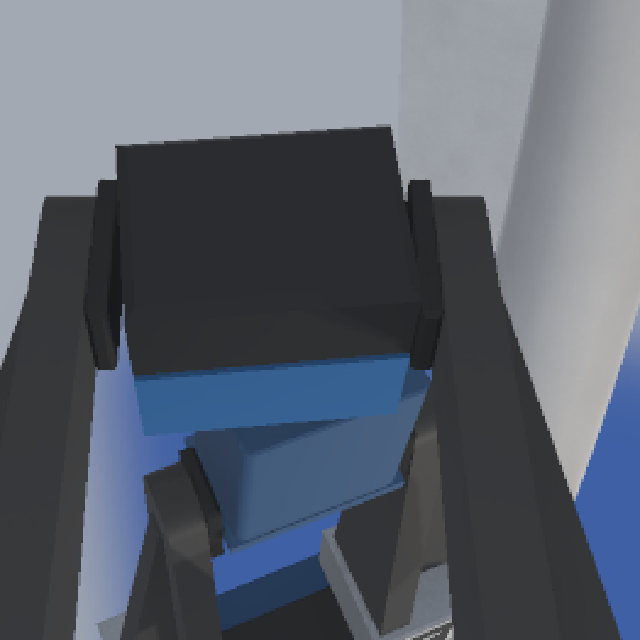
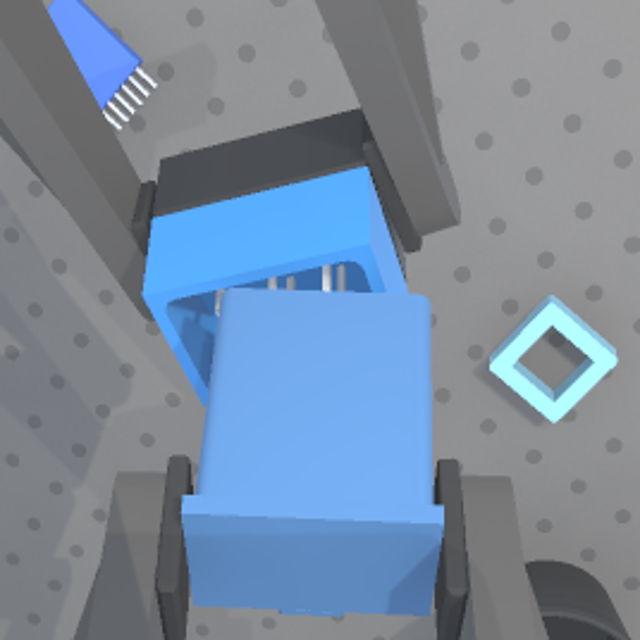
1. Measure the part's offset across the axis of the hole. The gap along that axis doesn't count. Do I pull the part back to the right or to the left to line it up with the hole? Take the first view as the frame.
left

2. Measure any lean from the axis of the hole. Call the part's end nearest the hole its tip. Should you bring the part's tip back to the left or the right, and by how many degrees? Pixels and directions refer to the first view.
The left, 2°
